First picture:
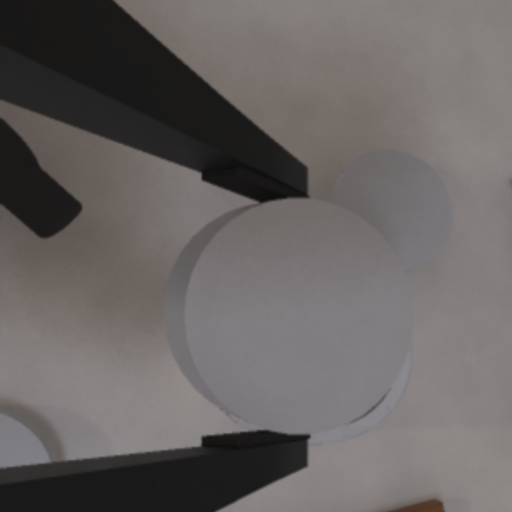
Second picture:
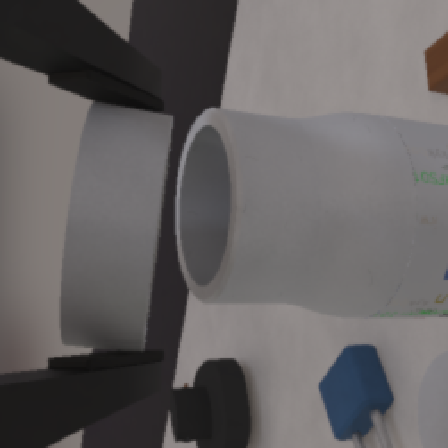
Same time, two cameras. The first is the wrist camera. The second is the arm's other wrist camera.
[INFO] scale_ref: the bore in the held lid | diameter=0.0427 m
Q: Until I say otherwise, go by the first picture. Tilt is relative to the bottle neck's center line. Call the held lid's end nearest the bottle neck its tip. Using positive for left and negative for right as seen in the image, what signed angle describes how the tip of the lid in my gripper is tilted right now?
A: 15.0°

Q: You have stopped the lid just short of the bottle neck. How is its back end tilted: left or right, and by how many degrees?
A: Right, 15.0°

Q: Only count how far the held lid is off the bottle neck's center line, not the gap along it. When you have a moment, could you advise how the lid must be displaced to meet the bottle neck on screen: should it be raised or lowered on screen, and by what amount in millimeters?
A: Lowered, 7 mm

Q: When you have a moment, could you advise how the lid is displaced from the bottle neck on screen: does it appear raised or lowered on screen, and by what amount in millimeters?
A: Raised, 7 mm

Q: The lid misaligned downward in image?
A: No

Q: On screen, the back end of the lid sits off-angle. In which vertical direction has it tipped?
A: Down

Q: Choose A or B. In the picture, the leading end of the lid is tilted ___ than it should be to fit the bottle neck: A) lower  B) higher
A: B

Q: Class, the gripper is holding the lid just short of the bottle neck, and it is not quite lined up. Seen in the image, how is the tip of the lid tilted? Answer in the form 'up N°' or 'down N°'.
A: up 7.0°

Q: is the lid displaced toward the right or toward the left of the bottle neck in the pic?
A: toward the left
